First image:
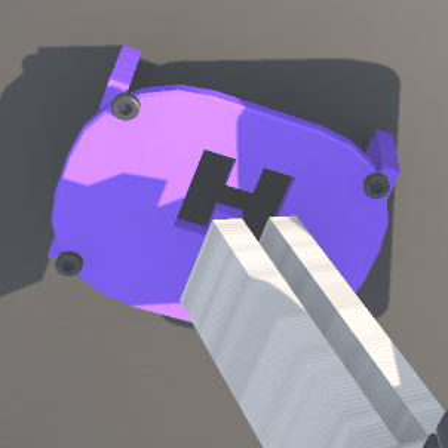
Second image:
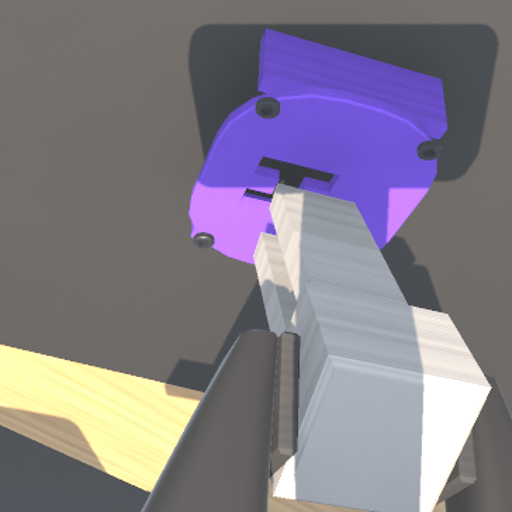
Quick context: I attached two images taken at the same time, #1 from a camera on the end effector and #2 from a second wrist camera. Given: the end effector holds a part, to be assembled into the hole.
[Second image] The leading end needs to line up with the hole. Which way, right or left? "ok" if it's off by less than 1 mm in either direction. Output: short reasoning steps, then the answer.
Leading end at (303, 229), hole at (287, 190)
Gap along the axis ≈ 9.8 mm
Pushed straight in, it lands at (304, 186)
Its miss has a component of 16.1 px right
Scale that way ≈ 5.49 px/mm
Offset = 16.1 / 5.49 = 2.9 mm
Answer: left
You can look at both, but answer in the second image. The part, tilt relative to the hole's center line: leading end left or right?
left
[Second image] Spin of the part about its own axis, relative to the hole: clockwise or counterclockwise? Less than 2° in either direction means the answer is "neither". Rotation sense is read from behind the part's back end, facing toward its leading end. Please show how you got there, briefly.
Across its leading end, its midline runs from (265, 220) to (341, 238)
Matched to the hole, that would run from (265, 220) to (341, 238)
So it's rolled about 0°
Answer: neither
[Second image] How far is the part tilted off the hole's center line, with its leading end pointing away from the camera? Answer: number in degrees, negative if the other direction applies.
29
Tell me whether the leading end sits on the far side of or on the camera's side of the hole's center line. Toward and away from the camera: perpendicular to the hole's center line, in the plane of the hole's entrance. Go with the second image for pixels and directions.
camera's side
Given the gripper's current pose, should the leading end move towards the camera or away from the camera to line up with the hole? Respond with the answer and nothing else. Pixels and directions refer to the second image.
away
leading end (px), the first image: (238, 257)
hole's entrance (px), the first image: (234, 202)
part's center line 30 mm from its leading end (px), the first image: (345, 418)
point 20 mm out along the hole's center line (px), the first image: (225, 286)
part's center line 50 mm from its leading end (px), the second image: (364, 397)
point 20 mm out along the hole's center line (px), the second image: (285, 282)
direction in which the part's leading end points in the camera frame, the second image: [-0.14, -0.42, 0.90]
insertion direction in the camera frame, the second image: [0.01, -0.81, 0.59]
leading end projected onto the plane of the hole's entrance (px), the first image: (242, 218)
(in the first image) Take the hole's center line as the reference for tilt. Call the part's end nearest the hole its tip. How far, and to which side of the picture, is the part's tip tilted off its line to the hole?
29° to the left
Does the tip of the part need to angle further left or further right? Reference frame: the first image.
Further right
